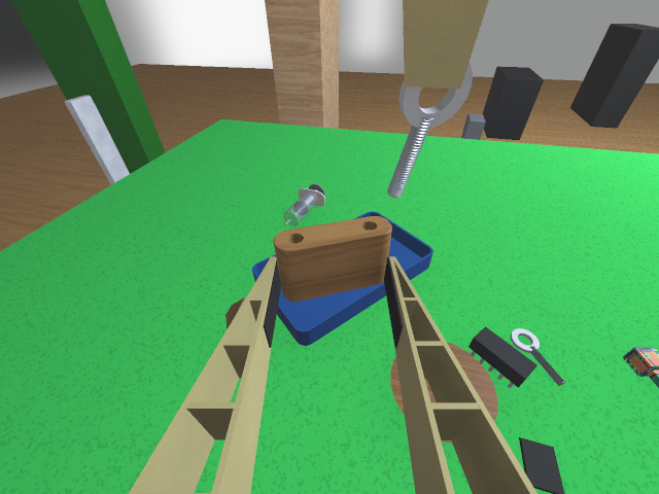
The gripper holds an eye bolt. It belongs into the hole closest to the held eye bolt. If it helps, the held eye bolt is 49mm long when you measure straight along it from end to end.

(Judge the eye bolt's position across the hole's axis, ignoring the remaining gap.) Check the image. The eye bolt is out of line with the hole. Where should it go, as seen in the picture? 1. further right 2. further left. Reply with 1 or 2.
2

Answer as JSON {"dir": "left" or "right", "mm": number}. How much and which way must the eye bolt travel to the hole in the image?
{"dir": "left", "mm": 9}

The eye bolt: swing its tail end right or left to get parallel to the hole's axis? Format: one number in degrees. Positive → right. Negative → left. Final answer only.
-12

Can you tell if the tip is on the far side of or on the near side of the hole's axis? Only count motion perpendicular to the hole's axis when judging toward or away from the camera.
far side

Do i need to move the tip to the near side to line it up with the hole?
yes

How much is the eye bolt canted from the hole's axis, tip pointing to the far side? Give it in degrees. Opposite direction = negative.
9

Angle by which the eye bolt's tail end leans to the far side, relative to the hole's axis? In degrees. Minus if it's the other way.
-9

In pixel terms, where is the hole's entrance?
(369, 225)

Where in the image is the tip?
(394, 193)

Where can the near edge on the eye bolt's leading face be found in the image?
(393, 197)

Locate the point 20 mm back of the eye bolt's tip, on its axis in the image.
(412, 147)

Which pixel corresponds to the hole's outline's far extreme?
(369, 221)

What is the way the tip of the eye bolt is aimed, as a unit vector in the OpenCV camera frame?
[-0.16, 0.66, 0.74]

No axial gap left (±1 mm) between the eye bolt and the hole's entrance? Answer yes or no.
no

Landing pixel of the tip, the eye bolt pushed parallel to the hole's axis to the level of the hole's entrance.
(390, 221)
